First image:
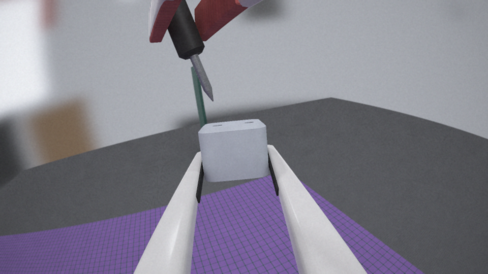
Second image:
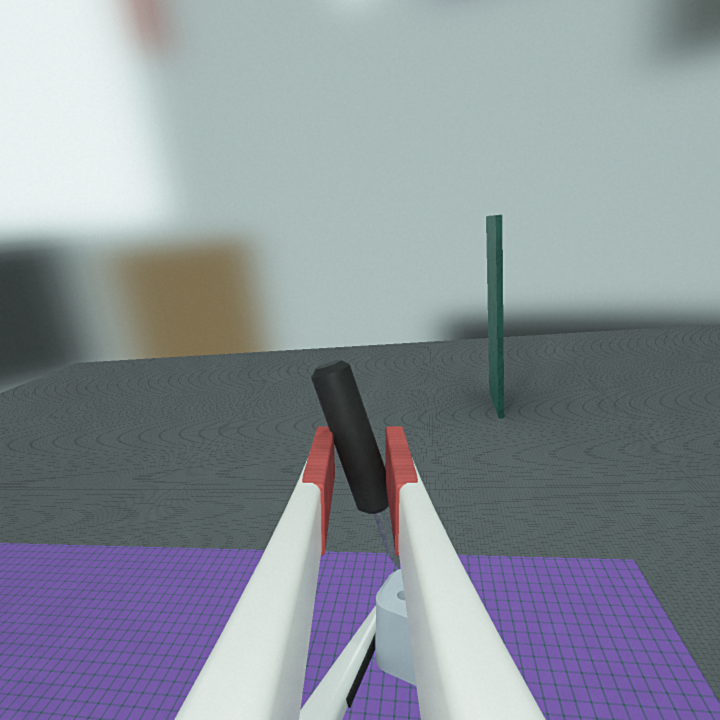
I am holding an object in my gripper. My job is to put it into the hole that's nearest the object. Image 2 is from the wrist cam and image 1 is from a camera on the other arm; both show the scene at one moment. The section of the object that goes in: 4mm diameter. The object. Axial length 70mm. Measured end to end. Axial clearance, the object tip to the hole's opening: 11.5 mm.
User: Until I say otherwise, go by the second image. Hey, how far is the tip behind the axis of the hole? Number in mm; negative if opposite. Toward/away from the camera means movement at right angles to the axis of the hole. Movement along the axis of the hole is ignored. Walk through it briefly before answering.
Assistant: The second image: tip at [399, 569], hole at [403, 595]
The first image: tip at [213, 101], hole at [217, 125]
Let g be the gap along the axis, d the offset away from the second image's camera, and s the offset to the right in the second image
s ≈ -1.6 mm
In the second image it looks 7.3 mm out along the axis: 0.79 g + 0.62 d = 7.3
In the first image it looks 11.0 mm out along the axis: 0.99 g + 0.11 d + 0.03 s = 11.0
Solving: g = 11.5 mm, d = -2.8 mm
Final answer: -2.8
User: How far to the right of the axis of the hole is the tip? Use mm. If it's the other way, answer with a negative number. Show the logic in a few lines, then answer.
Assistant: Tip at [399, 569], hole at [403, 595]
Gap along the axis ≈ 11.5 mm
Pushed straight in, it lands at [398, 601]
Its miss has a component of 5.0 px to the left
Scale that way ≈ 3.08 px/mm
Offset = 5.0 / 3.08 = 1.6 mm
Final answer: -1.6
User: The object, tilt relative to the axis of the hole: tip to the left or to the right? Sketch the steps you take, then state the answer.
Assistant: Tip at [399, 569]
50 mm back along its center line: [349, 425]
If it were straight, that would be at [401, 418]
The difference has a component of 52.4 px to the left
At about 3.31 px/mm, that's 52.4 / 3.31 = 15.8 mm
Its back end leans asin(15.8 / 50) = 18° that way, so its tip points to the right
Final answer: Right
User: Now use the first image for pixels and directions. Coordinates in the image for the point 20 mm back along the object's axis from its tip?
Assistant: [195, 60]
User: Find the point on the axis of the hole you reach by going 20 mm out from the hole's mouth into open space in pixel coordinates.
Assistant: [213, 82]
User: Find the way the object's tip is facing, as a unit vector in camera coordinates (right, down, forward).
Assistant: [0.37, 0.88, 0.31]
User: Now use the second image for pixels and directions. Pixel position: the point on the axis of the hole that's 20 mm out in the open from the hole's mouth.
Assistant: [404, 539]
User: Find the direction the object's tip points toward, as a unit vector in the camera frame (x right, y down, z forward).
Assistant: [0.32, 0.94, 0.14]
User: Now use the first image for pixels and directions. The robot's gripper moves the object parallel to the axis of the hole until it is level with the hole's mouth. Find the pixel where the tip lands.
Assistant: [215, 126]
